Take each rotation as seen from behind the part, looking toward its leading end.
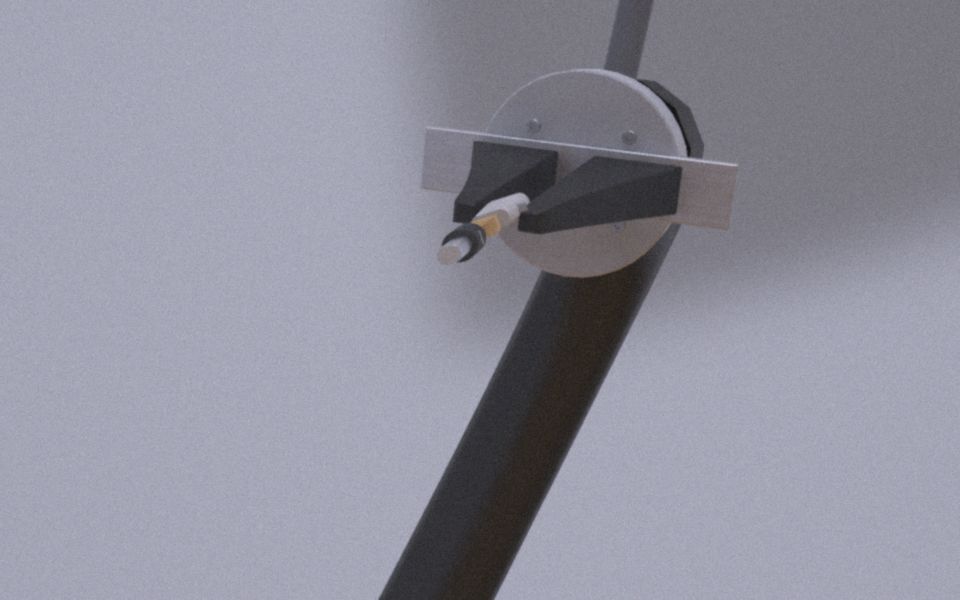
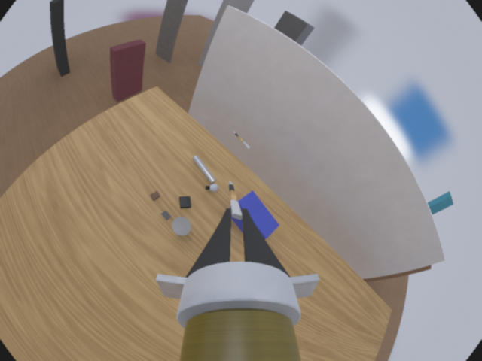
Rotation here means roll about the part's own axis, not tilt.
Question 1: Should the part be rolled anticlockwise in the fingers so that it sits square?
Yes
